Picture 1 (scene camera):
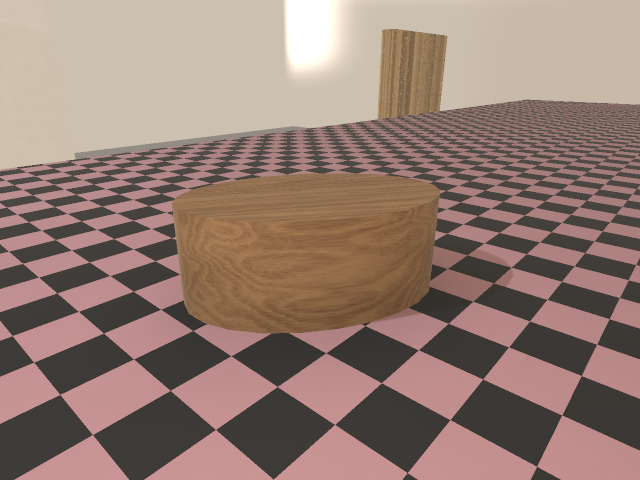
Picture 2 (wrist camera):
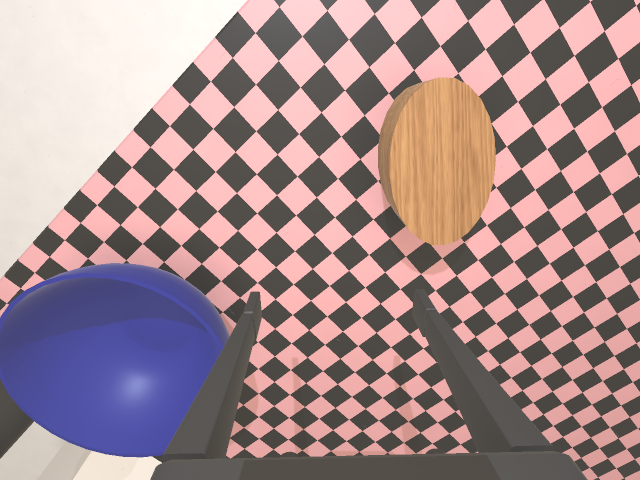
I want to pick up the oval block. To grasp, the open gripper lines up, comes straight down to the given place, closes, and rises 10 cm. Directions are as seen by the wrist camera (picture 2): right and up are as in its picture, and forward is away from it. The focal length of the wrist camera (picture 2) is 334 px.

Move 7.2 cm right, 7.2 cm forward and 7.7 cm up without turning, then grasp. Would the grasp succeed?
Yes.

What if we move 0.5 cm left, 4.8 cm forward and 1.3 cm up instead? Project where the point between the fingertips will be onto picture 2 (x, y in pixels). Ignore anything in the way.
[325, 269]

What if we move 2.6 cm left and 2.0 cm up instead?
[286, 262]

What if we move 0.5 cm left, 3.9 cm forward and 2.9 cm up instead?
[325, 244]

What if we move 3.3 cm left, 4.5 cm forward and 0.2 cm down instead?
[282, 293]
